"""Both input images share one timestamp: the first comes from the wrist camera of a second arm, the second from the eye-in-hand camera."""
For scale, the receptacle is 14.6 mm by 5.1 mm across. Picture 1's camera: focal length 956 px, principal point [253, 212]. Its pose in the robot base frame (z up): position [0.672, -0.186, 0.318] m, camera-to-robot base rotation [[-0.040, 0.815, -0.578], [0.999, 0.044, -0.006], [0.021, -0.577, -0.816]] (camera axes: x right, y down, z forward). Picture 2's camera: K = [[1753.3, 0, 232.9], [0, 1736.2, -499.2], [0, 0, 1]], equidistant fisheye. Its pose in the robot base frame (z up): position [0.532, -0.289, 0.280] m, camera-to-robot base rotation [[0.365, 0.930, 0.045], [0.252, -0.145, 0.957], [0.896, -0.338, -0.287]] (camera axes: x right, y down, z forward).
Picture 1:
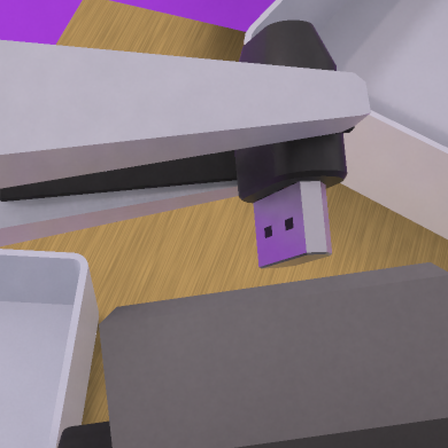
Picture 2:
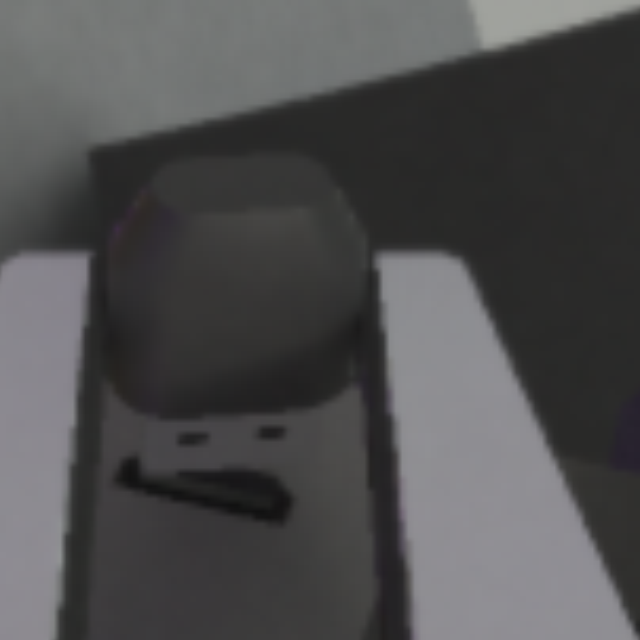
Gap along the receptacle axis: 4 mm
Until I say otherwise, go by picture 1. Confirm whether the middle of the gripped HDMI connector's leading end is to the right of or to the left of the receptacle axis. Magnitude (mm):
Right, 1 mm
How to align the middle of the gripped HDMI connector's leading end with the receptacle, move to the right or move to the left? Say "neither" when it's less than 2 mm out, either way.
neither
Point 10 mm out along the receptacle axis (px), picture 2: [205, 408]
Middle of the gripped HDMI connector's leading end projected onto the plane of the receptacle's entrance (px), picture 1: [302, 294]
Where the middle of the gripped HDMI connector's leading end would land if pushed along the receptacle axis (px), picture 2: [226, 480]
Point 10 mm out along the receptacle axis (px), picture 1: [284, 218]
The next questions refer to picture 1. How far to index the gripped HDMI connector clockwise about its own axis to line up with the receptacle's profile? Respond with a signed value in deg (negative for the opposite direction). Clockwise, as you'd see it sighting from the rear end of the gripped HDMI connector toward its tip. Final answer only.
+25.1
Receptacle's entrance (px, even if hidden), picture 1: [295, 296]
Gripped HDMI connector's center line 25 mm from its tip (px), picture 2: [239, 226]
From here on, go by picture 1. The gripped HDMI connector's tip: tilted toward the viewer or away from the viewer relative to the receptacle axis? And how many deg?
Away, 1.1°
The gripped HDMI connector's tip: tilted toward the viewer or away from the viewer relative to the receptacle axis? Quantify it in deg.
Away, 1.1°
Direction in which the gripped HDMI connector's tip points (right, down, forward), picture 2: [-0.04, 0.96, 0.29]
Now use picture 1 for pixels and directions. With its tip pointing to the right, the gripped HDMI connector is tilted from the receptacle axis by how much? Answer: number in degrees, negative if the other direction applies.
-3.2
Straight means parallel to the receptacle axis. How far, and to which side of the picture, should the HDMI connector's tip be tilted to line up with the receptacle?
3.2° to the right
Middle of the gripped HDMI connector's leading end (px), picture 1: [297, 261]
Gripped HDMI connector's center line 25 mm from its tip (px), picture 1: [280, 68]
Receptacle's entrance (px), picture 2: [206, 483]
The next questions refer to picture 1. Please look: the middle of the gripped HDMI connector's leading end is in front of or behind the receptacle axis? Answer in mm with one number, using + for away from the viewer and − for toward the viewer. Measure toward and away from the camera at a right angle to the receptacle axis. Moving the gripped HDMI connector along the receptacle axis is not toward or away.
-1
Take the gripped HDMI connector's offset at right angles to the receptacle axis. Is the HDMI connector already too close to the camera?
Yes
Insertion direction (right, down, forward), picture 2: [0.00, 0.94, 0.33]
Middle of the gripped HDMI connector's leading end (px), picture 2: [226, 450]
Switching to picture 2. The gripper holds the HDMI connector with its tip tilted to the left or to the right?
The tip is tilted to the left.
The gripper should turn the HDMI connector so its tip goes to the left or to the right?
So the tip goes to the right.
